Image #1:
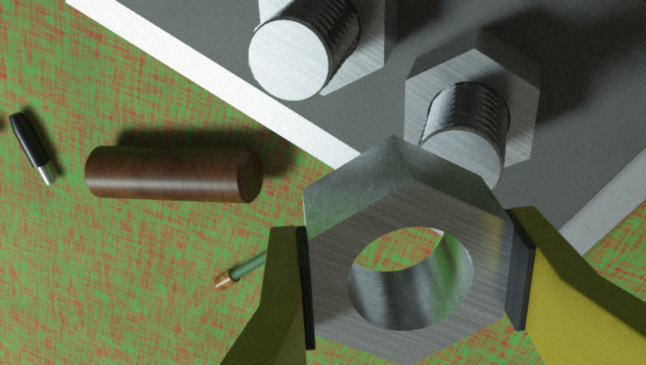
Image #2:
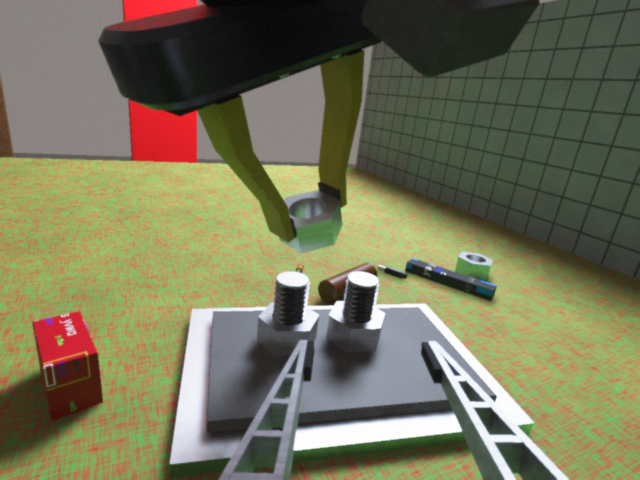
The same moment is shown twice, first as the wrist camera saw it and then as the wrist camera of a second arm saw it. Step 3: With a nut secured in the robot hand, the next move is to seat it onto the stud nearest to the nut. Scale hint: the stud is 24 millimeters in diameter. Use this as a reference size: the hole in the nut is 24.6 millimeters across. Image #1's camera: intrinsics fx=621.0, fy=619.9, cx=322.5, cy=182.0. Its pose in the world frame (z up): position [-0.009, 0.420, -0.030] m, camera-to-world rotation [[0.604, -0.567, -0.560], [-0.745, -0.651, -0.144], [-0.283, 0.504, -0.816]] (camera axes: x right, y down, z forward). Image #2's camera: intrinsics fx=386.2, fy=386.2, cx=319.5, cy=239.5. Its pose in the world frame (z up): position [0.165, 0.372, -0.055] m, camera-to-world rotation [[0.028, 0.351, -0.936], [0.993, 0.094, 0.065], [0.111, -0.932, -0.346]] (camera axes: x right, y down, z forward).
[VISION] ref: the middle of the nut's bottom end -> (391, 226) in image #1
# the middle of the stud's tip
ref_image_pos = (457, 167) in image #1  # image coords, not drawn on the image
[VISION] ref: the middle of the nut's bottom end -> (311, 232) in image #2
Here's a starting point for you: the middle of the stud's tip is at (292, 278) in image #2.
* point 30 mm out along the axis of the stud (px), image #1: (443, 232)
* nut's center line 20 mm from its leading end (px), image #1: (410, 280)
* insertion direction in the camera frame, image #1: [0.28, -0.50, 0.82]
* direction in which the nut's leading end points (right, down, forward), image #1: [-0.08, -0.46, 0.88]
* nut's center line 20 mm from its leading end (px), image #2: (307, 208)
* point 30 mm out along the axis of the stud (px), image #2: (296, 238)
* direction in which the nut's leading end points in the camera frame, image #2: [0.12, 0.79, 0.60]
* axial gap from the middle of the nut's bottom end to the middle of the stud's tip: 32.9 mm
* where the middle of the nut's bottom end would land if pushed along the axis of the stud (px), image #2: (306, 276)
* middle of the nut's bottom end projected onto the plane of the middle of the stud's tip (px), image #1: (415, 156)
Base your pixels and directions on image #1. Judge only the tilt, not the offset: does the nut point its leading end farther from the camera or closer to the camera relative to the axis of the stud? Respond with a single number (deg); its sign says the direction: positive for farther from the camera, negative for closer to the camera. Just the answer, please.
8
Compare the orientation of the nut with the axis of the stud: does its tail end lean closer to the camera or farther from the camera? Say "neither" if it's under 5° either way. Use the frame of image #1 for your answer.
closer
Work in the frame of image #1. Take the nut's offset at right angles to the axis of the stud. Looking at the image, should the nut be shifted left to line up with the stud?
No
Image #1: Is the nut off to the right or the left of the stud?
It's off to the left.
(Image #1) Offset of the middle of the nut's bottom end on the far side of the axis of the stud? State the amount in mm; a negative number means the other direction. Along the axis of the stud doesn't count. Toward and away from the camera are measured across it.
0.0
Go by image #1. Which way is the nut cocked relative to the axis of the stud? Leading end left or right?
left
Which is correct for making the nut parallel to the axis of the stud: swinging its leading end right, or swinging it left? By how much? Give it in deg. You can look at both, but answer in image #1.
right, 20°
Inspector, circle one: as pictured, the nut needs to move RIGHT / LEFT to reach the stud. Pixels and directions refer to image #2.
Left
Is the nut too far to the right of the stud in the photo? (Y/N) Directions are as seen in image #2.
Y
